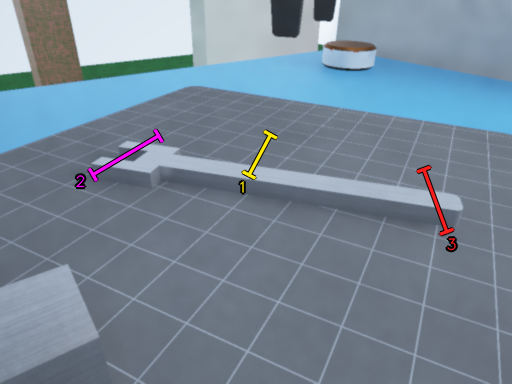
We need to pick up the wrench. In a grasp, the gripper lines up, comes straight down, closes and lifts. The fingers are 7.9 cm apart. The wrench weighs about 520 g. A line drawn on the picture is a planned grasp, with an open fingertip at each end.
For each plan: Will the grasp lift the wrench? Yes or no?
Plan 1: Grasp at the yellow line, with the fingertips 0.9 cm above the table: No
